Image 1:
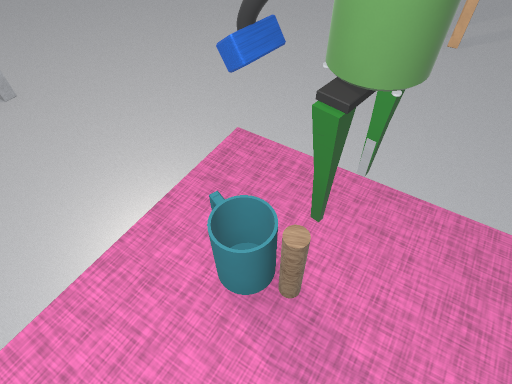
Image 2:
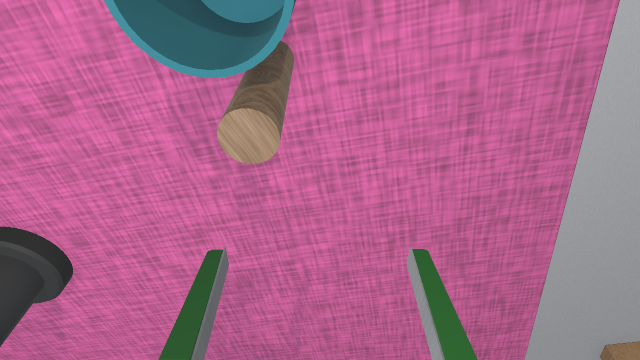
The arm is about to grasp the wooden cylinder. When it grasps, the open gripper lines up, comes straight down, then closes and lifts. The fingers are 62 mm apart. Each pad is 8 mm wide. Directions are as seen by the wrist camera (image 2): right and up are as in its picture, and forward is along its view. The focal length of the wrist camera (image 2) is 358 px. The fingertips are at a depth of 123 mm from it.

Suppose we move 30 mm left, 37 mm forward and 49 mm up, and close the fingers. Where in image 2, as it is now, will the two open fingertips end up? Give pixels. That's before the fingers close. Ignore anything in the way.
[182, 129] and [321, 129]

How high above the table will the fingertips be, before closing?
103 mm

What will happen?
It's held firmly, and lifts cleanly.

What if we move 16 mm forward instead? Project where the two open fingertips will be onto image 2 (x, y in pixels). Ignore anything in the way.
[238, 247] and [397, 246]
